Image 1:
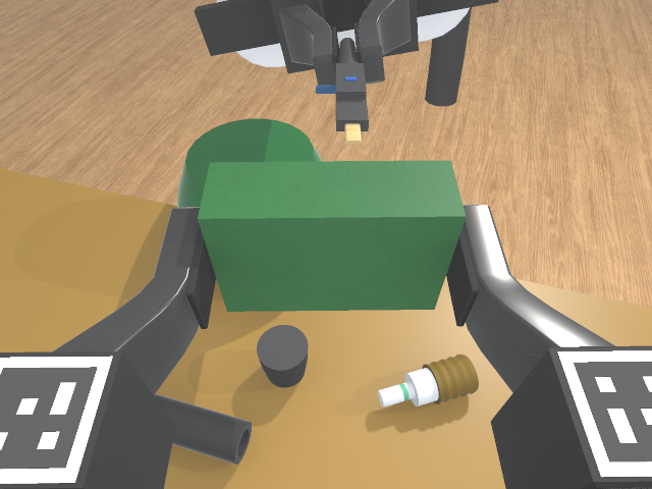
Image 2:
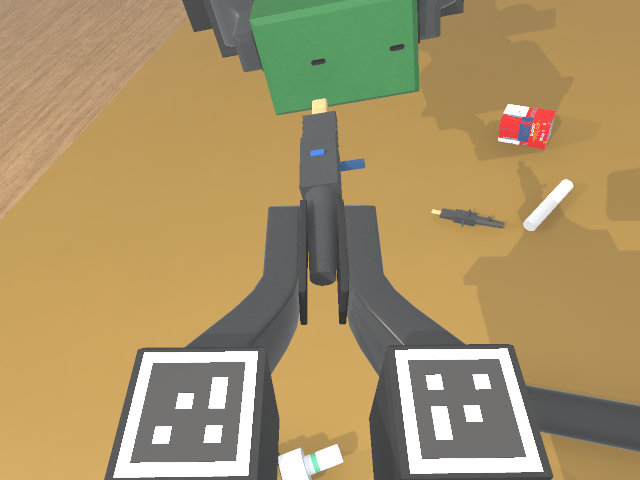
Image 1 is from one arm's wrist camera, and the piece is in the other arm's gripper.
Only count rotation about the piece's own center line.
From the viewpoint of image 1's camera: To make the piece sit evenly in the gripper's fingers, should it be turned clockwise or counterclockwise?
Counterclockwise
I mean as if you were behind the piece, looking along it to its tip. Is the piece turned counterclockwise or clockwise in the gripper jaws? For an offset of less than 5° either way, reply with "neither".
Counterclockwise
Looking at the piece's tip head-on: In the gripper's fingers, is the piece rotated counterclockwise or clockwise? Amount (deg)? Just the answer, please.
10° clockwise
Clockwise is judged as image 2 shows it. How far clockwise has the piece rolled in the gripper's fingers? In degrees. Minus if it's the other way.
-10
